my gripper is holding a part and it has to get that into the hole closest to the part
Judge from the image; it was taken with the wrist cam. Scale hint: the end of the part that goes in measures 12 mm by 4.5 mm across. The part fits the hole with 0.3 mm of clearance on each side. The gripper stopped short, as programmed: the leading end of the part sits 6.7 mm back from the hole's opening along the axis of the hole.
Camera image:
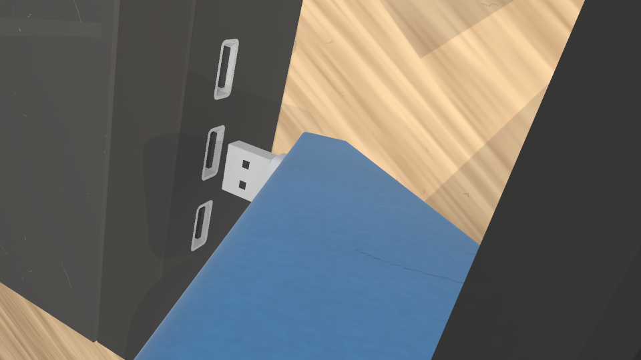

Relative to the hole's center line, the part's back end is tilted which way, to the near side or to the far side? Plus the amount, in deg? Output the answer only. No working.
Near side, 1.2 deg

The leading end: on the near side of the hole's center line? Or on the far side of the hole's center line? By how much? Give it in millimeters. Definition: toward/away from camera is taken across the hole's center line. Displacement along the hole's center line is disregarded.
Near side, 2.1 mm

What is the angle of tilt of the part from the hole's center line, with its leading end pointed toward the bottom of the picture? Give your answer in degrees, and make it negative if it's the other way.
1.9

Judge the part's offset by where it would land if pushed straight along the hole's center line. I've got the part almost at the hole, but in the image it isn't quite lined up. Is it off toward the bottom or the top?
bottom

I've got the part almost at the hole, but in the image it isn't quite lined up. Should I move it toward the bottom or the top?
top
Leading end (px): (229, 164)
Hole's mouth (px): (213, 152)
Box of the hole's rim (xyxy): [203, 127, 222, 177]
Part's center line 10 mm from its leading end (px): (264, 178)
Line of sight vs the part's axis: 60.4 deg
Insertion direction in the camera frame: [-0.87, -0.37, 0.32]
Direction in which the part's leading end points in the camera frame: [-0.88, -0.34, 0.34]
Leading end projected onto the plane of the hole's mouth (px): (207, 154)
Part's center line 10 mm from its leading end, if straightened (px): (264, 180)
